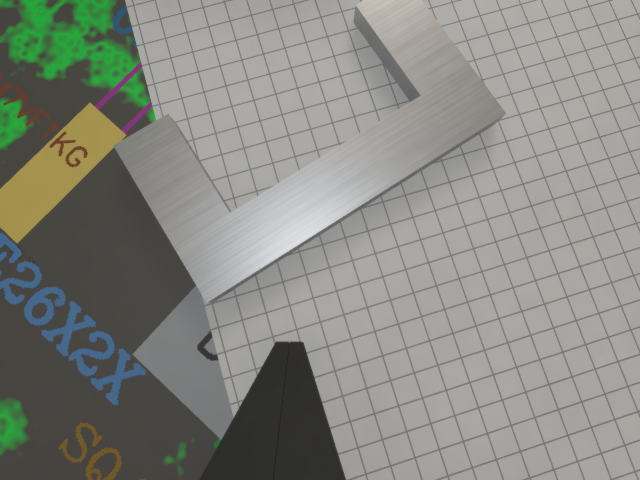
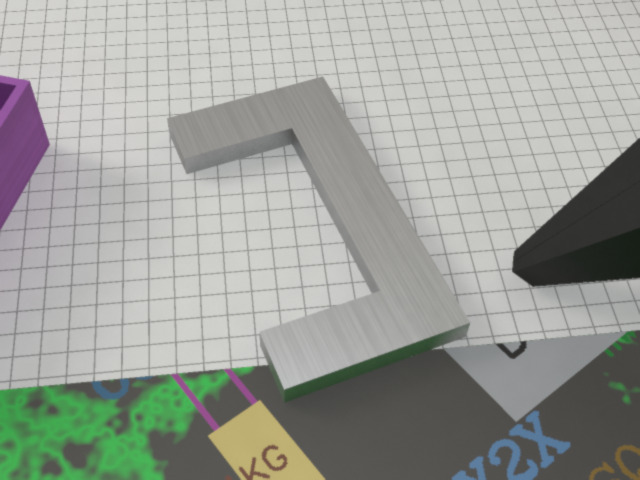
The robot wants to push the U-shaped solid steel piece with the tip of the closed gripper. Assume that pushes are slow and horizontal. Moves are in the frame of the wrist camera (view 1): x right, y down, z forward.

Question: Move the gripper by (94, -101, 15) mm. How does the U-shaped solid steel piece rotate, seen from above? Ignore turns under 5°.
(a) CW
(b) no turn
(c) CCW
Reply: b

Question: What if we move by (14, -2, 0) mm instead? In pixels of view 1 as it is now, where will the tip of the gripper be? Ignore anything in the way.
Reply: (325, 346)
